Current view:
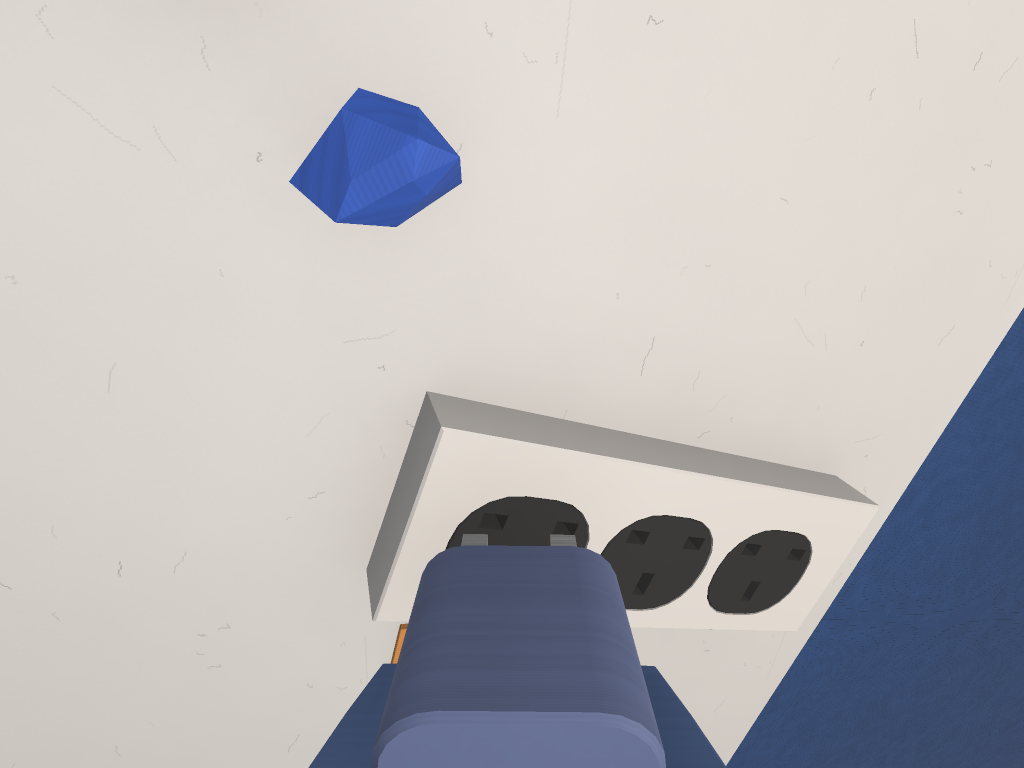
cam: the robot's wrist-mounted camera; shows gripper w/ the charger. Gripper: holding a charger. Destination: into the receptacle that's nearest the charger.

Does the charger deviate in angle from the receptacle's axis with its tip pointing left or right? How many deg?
right, 14°
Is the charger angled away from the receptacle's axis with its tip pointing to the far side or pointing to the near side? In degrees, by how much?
far side, 16°
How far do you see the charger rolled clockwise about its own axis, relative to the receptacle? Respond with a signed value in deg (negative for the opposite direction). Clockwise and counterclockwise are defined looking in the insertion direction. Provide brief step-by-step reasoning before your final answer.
Across its tip, its midline runs from (464, 572) to (573, 573)
Matched to the receptacle, that would run from (467, 556) to (569, 588)
So it's rolled about 20° counterclockwise
Answer: -20
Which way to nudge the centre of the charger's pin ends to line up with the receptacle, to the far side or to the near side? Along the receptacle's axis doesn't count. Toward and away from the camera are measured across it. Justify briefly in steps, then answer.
Tip at (518, 572), receptacle at (518, 553)
Gap along the axis ≈ 7.5 mm
Pushed straight in, it lands at (510, 553)
Its miss has a component of 4.2 px to the near side
Scale that way ≈ 2.65 px/mm
Offset = 4.2 / 2.65 = 1.6 mm
Answer: far side
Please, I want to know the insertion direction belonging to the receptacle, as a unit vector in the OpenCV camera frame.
[-0.31, -0.42, 0.86]
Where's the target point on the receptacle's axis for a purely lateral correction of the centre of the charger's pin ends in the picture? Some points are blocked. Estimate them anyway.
(527, 573)
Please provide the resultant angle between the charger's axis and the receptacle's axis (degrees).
21°
